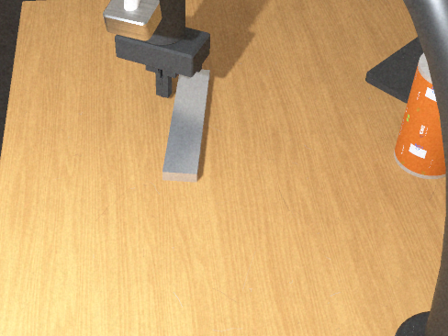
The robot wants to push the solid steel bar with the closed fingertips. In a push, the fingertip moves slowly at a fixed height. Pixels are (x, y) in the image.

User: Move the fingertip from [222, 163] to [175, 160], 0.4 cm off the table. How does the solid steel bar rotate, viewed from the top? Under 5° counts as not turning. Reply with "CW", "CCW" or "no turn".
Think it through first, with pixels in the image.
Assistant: In the image, it goes mostly left.
The center of mass is at [187, 121].
The push's line passes below the center of mass.
Pushing left, below the center of mass, turns it clockwise.
Answer: CW
